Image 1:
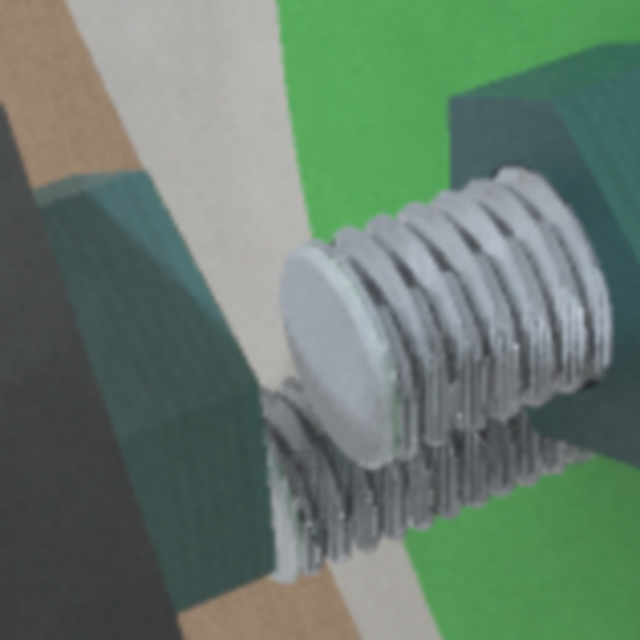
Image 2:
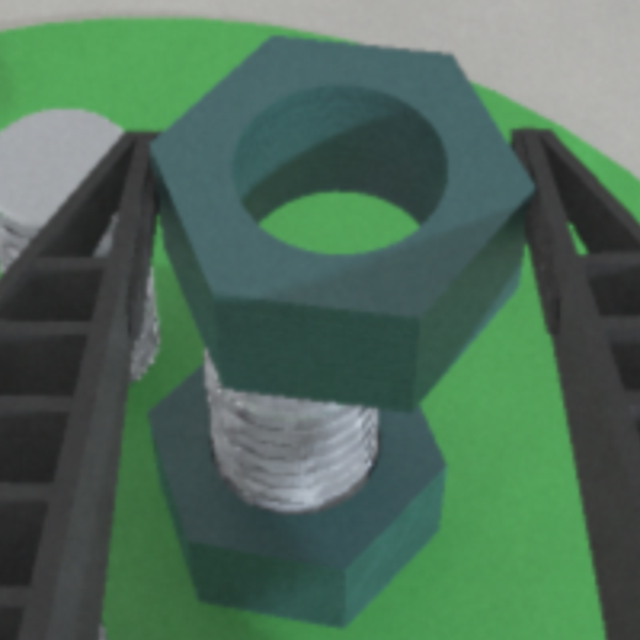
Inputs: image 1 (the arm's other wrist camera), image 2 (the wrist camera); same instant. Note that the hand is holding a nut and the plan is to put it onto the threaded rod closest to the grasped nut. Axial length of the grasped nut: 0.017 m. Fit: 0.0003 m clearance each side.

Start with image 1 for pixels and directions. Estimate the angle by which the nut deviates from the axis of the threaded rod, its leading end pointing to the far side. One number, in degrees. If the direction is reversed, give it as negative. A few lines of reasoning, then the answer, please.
Leading end at (174, 364)
10 mm back along its center line: (58, 410)
If it were straight, that would be at (56, 407)
The difference has a component of 0.8 px to the near side
At about 2.52 px/mm, that's 0.8 / 2.52 = 0.3 mm
Its tail end leans asin(0.3 / 10) = 2° that way, so its leading end points to the far side
So: 2

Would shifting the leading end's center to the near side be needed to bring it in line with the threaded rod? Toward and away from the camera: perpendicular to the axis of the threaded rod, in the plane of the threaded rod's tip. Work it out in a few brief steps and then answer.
Image 1: leading end at (174, 364), threaded rod at (329, 361)
Image 2: leading end at (339, 270), threaded rod at (292, 341)
Let g be the gap along the axis, d the offset away from image 1's camera, and s the offset downward in image 1
s ≈ -4.1 mm
In image 1 it looks 11.4 mm out along the axis: 0.94 g + 0.33 d = 11.4
In image 2 it looks 5.1 mm across the axis (right is positive): -0.51 d - 0.86 s = 5.1
Solving: g = 13.2 mm, d = -3.1 mm
So: No

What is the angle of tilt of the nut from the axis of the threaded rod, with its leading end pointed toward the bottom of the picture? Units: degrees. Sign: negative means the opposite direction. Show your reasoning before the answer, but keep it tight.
Leading end at (174, 364)
10 mm back along its center line: (58, 410)
If it were straight, that would be at (56, 407)
The difference has a component of 3.0 px toward the bottom of the picture
At about 12.97 px/mm, that's 3.0 / 12.97 = 0.2 mm
Its tail end leans asin(0.2 / 10) = 1° that way, so its leading end points toward the top of the picture
So: -1
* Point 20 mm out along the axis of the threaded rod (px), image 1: (104, 446)
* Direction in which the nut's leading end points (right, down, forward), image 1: [0.91, -0.33, 0.27]
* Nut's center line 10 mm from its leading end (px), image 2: (339, 211)
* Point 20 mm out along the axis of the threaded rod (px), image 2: (288, 226)
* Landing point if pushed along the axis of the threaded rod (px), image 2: (338, 343)
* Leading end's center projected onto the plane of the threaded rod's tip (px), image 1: (323, 309)

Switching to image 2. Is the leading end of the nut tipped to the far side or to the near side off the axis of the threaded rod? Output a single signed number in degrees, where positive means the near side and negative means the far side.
-2

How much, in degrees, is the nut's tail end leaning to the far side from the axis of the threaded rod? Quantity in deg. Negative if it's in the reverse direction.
-2
